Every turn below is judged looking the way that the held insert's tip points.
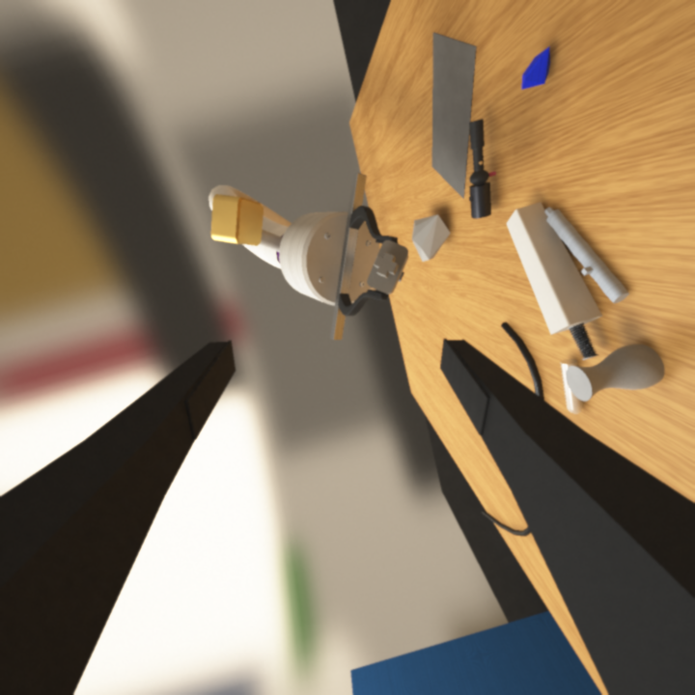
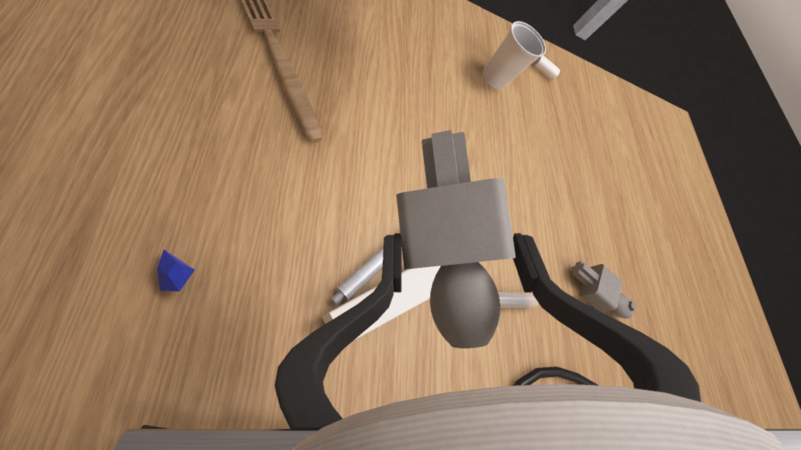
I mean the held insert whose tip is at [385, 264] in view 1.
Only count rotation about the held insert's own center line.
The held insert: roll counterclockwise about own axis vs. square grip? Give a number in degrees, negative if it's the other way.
13
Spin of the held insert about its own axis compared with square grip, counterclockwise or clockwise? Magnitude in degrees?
13° counterclockwise
